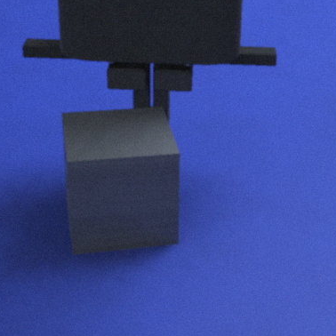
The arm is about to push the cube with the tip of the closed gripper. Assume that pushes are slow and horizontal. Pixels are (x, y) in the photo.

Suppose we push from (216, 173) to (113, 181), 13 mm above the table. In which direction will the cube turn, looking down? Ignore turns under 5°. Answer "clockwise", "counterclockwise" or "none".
counterclockwise
